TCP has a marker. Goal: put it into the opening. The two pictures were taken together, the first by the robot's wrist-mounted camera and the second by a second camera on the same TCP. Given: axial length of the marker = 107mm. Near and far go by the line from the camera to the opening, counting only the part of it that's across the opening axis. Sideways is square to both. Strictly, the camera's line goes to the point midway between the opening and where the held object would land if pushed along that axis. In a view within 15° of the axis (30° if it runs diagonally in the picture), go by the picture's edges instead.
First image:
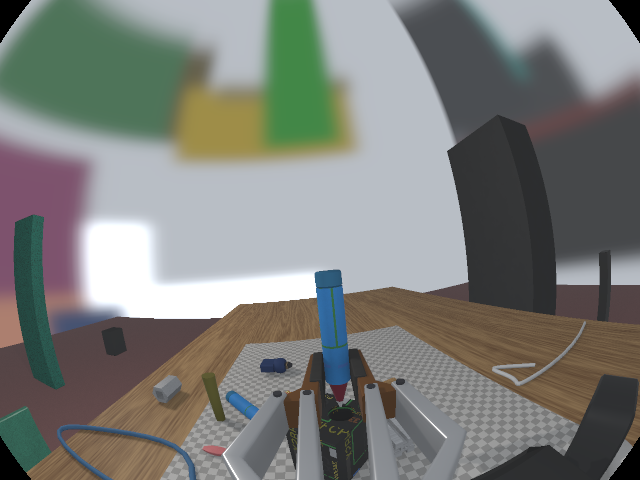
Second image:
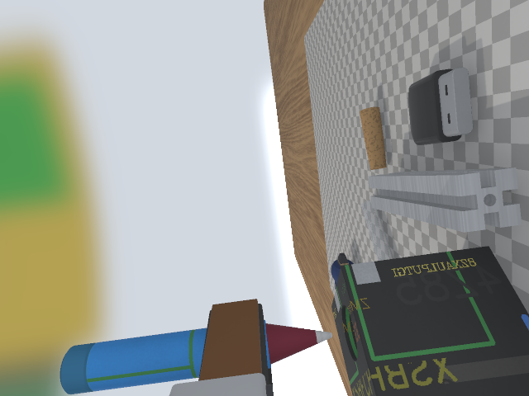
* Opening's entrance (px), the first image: (341, 412)
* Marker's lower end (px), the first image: (340, 406)
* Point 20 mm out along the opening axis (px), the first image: (339, 393)
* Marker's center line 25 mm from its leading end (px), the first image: (338, 380)
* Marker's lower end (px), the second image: (331, 334)
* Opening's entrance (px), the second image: (349, 332)
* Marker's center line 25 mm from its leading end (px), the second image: (270, 343)
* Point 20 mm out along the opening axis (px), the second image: (300, 338)
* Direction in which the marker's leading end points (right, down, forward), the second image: [0.99, -0.13, -0.01]
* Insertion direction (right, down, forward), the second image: [0.99, -0.13, -0.01]
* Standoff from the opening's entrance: 7.1 mm
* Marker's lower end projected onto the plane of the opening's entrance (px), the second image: (349, 332)
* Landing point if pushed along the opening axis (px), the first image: (341, 413)
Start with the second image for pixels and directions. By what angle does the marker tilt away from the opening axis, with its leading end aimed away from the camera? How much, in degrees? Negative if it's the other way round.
0
